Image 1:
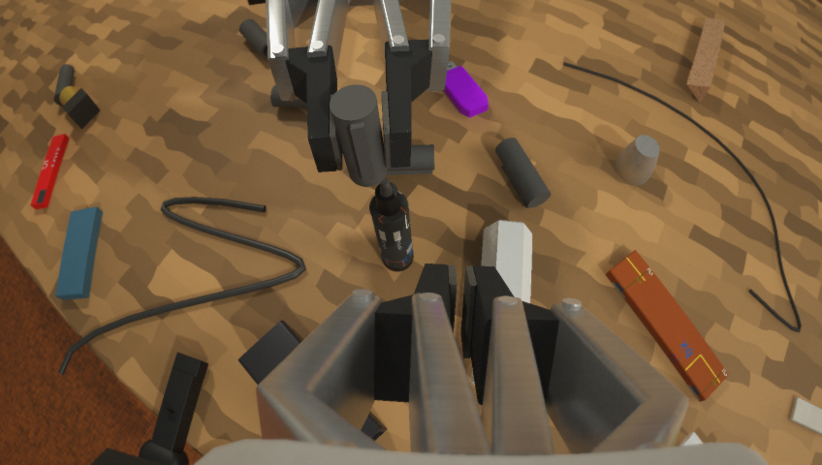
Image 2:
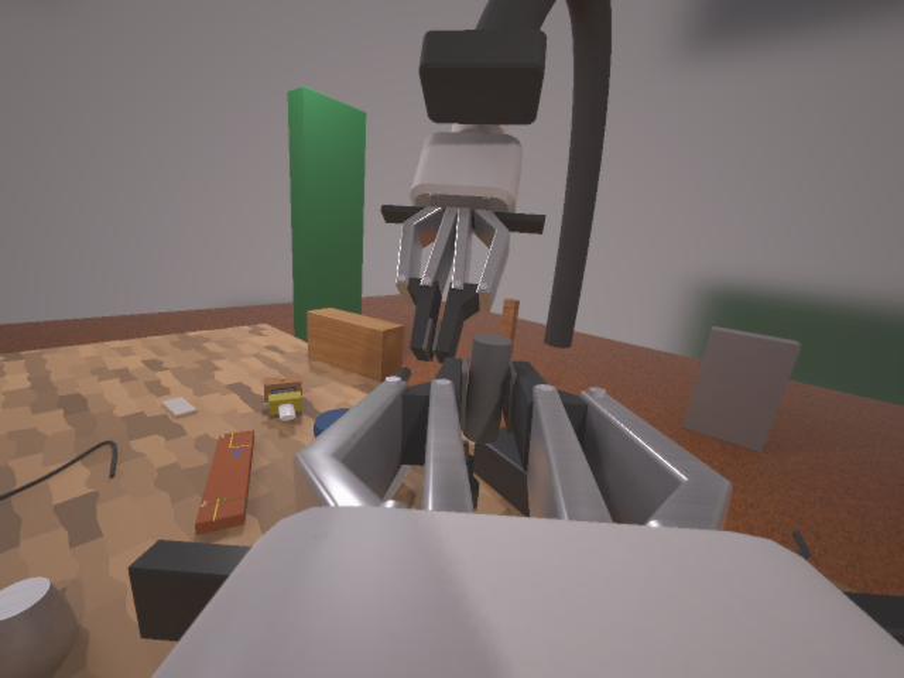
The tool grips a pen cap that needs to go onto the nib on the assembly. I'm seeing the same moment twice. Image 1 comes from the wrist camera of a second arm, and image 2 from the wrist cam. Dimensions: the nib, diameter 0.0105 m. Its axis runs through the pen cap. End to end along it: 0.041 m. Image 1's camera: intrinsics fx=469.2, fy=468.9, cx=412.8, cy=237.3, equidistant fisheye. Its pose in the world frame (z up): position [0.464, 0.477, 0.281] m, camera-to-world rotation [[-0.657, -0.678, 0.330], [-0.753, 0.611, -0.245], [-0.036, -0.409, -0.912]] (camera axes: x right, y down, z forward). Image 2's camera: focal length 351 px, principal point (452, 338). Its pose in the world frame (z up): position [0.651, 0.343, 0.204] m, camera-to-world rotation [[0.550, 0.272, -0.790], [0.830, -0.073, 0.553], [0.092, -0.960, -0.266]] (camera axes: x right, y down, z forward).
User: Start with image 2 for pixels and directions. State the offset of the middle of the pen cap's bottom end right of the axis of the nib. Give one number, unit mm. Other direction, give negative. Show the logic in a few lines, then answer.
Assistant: Leading end at (480, 434), nib at (465, 441)
Gap along the axis ≈ 5.6 mm
Pushed straight on, it lands at (478, 446)
Its miss has a component of 14.1 px right
Scale that way ≈ 2.38 px/mm
Offset = 14.1 / 2.38 = 5.9 mm
Answer: 5.9

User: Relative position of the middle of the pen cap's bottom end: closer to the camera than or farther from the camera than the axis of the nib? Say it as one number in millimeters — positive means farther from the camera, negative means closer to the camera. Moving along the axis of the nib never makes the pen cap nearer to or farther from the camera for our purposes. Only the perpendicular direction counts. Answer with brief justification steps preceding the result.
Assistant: Image 2: leading end at (480, 434), nib at (465, 441)
Image 1: leading end at (368, 170), nib at (384, 181)
Let g be the gap along the axis, d the offset away from image 2's camera, and s the offset to the right in image 2
s ≈ 5.9 mm
In image 2 it looks 3.8 mm out along the axis: 0.85 g + 0.52 d - 0.01 s = 3.8
In image 1 it looks 5.2 mm out along the axis: 0.52 g - 0.84 d + 0.14 s = 5.2
Solving: g = 5.6 mm, d = -1.7 mm
Answer: -1.7

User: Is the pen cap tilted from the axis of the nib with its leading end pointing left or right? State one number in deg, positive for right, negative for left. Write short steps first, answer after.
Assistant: Leading end at (480, 434)
30 mm back along its center line: (489, 366)
If it were straight, that would be at (489, 366)
The difference has a component of 0.0 px left
At about 2.57 px/mm, that's 0.0 / 2.57 = 0.0 mm
Its back end leans asin(0.0 / 30) = 0° that way
Answer: 0
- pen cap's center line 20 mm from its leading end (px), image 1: (361, 140)
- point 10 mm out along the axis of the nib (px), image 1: (382, 167)
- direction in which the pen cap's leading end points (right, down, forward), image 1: [0.04, 0.41, 0.91]
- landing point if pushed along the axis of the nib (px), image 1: (369, 178)
